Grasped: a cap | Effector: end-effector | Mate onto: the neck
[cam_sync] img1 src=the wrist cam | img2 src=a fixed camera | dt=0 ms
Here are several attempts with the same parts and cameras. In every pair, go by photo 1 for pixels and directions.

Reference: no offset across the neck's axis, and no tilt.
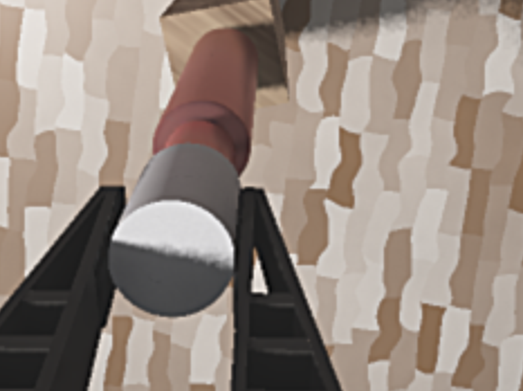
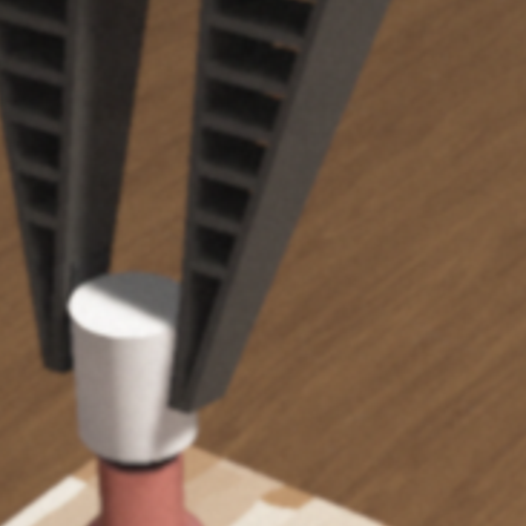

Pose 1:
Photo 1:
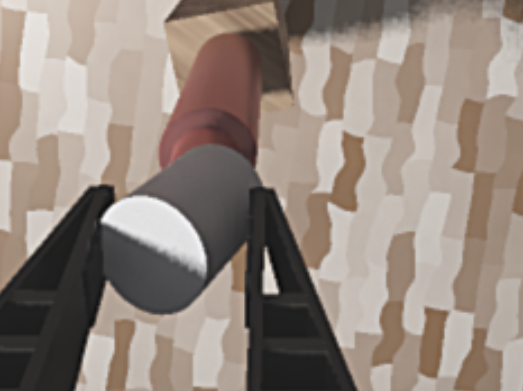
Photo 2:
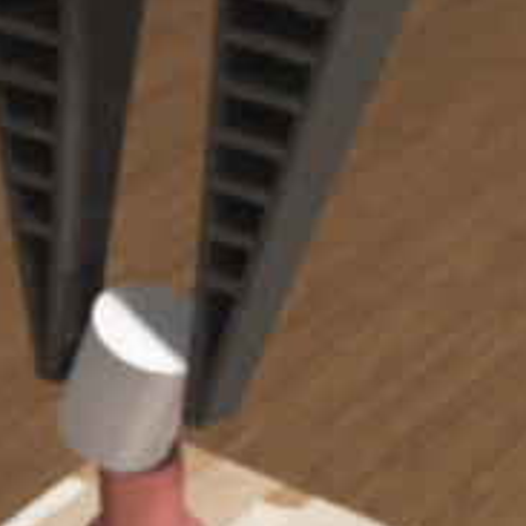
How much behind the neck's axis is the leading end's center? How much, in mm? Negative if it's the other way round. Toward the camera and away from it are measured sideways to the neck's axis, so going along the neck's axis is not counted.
-2.3

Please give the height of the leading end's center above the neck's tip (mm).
4.0 mm

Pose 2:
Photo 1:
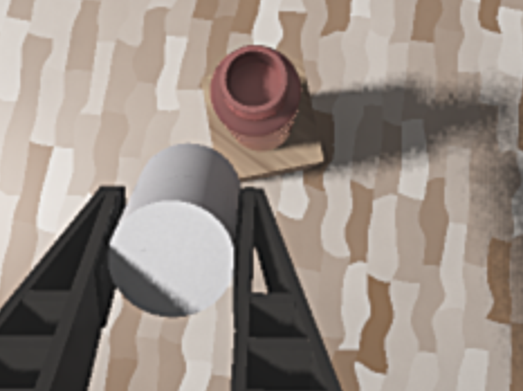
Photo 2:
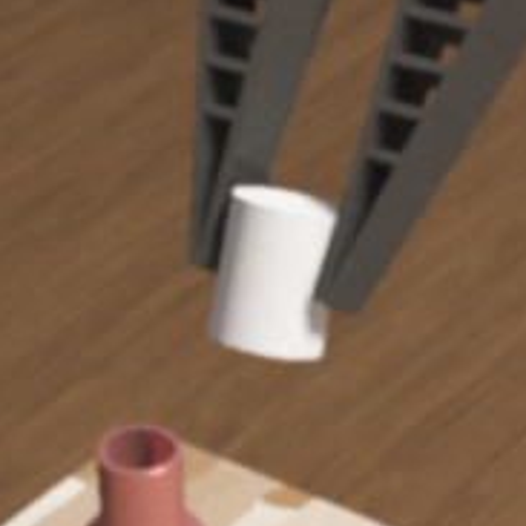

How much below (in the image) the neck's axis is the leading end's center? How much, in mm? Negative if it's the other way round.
25.7

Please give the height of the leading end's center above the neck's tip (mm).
12.6 mm

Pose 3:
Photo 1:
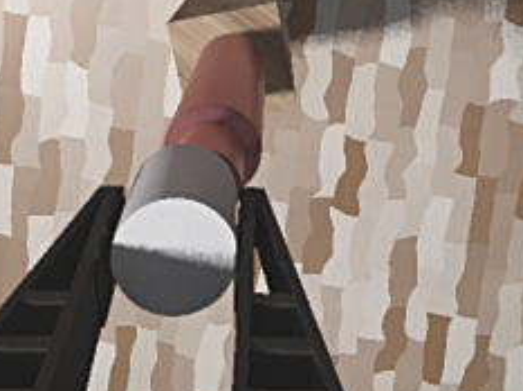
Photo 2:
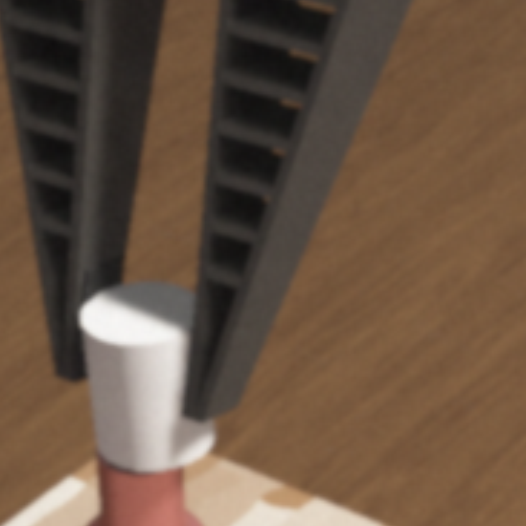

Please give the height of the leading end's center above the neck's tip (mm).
3.4 mm

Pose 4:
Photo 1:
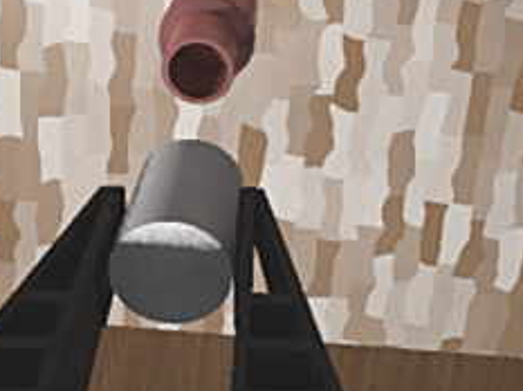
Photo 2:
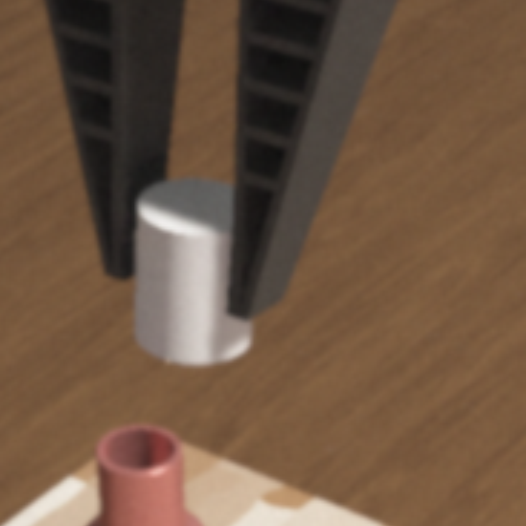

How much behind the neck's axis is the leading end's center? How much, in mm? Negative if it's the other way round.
19.1

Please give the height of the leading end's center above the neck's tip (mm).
14.3 mm

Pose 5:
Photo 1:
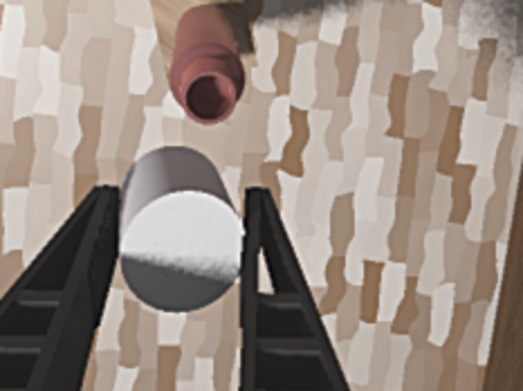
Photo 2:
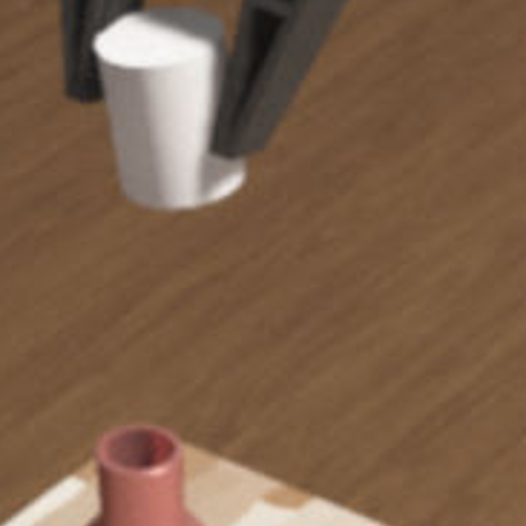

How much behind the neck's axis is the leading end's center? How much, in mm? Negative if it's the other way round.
5.2

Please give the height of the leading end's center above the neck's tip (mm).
58.0 mm
